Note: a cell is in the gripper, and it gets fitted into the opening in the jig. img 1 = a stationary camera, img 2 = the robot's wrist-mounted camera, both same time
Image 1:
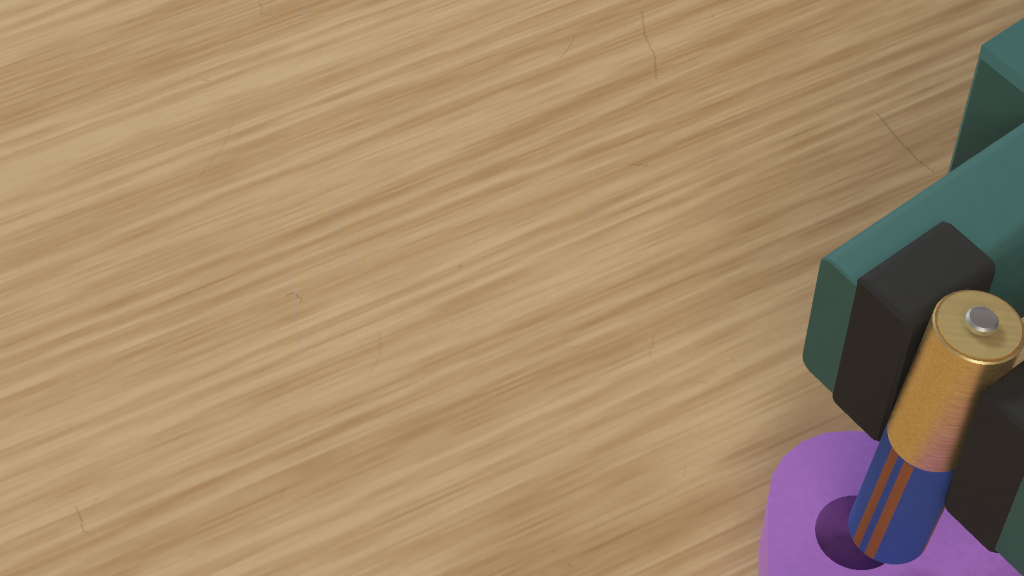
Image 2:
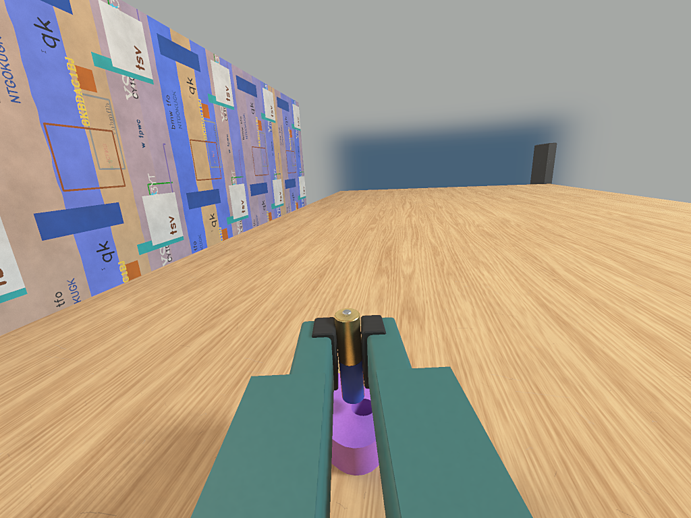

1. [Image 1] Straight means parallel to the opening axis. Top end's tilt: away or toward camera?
away

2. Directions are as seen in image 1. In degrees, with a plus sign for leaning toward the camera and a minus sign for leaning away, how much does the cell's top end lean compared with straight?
-4.2°

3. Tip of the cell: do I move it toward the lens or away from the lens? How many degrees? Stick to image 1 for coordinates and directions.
Away from the lens, 4.2°

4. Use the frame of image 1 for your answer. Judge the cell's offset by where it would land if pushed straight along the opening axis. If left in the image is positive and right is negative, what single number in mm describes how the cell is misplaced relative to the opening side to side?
-3.7 mm

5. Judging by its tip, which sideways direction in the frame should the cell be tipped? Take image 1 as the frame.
Right

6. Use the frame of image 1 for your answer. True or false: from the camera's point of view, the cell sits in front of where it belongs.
True

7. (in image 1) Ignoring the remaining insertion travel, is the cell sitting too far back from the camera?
No.

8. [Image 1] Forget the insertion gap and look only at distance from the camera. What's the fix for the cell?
Move it away from the camera.
